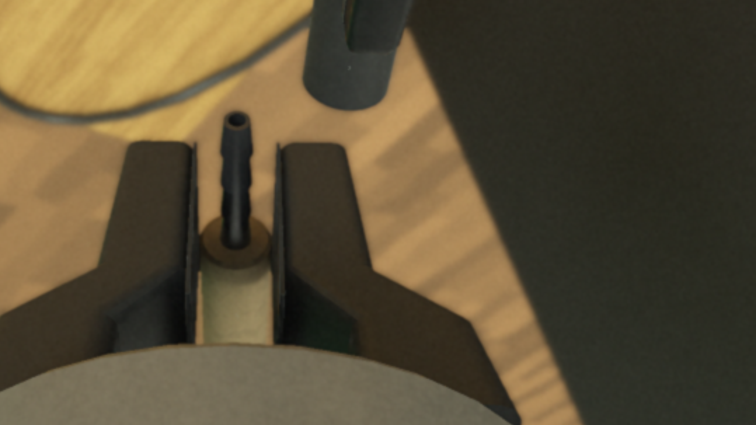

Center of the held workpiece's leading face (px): (344, 83)
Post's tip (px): (236, 120)
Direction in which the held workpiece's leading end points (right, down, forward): [-0.07, 0.69, 0.72]
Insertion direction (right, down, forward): [-0.01, 0.67, 0.75]
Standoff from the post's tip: 10.8 mm
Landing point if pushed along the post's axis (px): (337, 145)
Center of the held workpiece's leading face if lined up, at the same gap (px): (237, 57)

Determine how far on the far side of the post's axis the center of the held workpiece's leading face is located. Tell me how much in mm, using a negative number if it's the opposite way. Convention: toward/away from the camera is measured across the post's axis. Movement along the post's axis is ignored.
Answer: -3.4

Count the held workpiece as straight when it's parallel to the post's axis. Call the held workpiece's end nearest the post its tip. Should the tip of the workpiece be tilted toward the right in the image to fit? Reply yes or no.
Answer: yes

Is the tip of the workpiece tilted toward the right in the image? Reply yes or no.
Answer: no

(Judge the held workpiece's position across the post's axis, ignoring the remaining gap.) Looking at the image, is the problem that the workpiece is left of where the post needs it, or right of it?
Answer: It's right of it.
